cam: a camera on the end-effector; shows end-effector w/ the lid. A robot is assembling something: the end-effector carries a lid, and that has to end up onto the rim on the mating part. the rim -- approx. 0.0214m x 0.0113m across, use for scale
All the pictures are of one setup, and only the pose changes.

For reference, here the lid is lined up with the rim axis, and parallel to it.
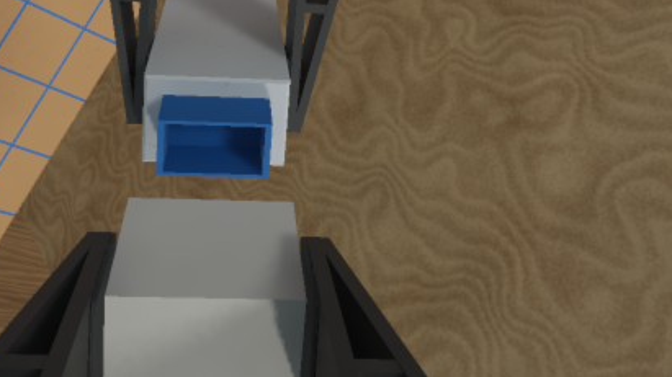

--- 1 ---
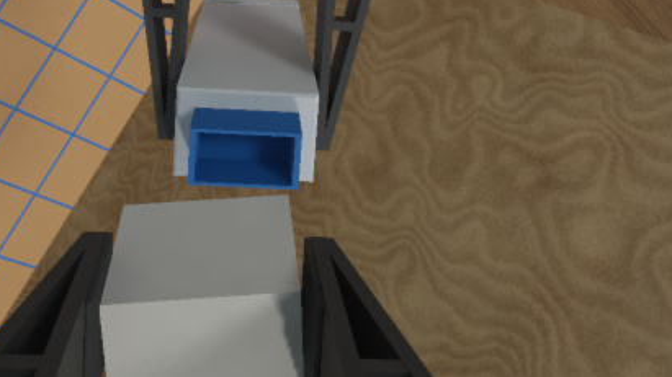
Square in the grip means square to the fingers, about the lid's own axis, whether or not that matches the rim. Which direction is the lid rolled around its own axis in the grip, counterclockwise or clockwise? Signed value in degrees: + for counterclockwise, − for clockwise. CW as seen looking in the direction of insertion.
6

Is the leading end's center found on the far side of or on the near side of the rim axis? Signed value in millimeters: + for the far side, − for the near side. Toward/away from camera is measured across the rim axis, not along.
0.0
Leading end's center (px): [209, 241]

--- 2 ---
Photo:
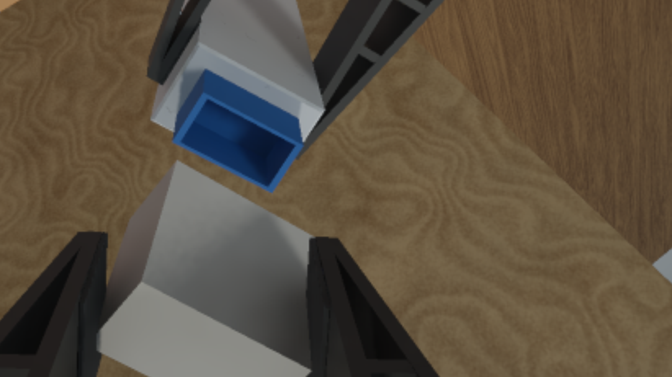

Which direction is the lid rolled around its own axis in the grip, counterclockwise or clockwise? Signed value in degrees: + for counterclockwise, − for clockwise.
-29

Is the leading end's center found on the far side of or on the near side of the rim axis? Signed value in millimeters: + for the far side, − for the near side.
0.1
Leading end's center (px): [222, 227]

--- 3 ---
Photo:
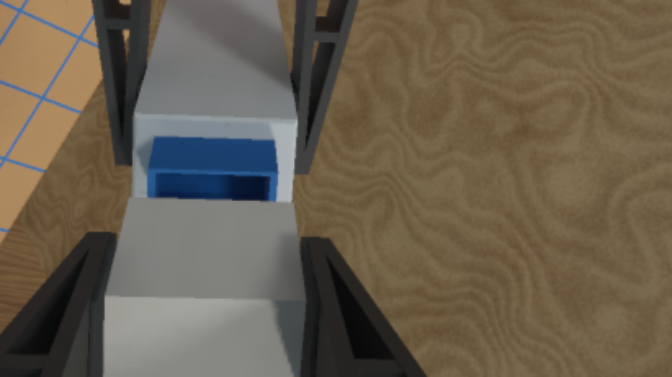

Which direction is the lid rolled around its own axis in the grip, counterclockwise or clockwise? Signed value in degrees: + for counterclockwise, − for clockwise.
0

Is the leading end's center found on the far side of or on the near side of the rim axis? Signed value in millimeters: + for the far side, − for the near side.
0.0
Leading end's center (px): [209, 240]

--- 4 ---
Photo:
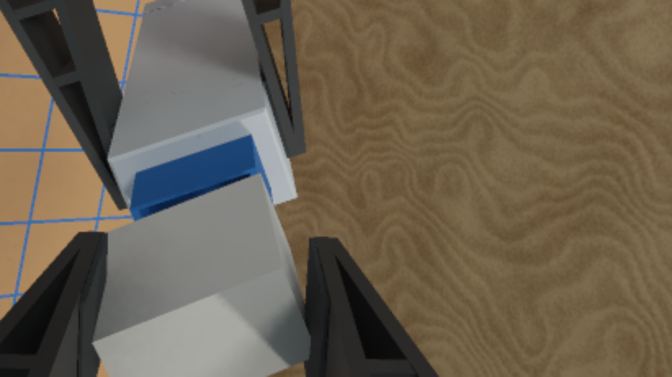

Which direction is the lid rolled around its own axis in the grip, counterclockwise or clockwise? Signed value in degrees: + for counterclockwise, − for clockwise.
22

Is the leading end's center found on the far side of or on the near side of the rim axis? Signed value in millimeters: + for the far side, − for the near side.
-1.8
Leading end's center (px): [199, 239]

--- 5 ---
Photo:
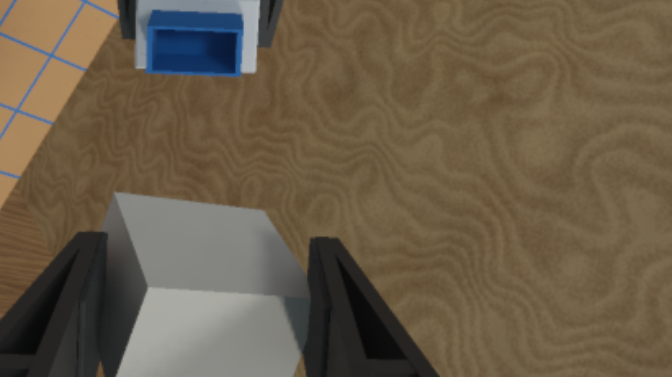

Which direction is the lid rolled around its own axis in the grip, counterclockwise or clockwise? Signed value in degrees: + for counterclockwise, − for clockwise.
-17

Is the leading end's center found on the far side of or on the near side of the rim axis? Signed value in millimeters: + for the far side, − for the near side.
7.4
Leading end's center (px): [176, 243]

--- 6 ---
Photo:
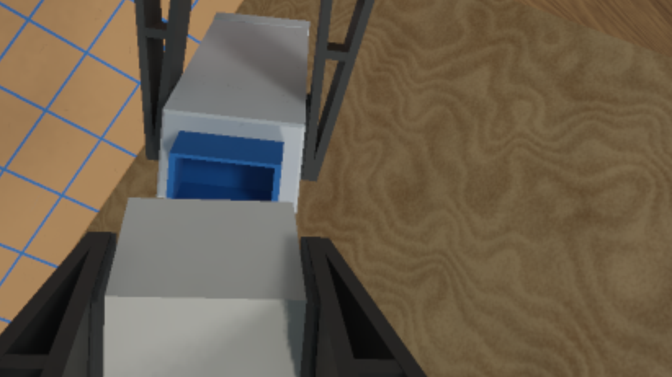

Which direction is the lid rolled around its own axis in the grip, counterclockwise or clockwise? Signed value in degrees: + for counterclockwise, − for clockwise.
0

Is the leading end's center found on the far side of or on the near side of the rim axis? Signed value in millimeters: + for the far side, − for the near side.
-5.0
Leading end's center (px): [209, 241]

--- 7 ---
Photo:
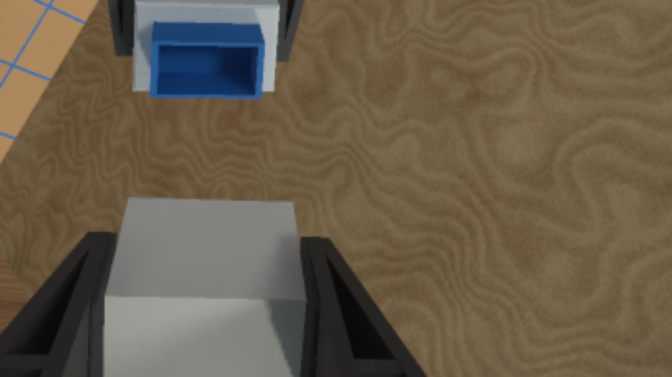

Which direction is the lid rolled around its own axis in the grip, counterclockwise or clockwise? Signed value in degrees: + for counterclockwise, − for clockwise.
0

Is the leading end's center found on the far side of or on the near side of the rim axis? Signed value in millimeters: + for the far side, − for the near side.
13.8
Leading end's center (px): [209, 241]
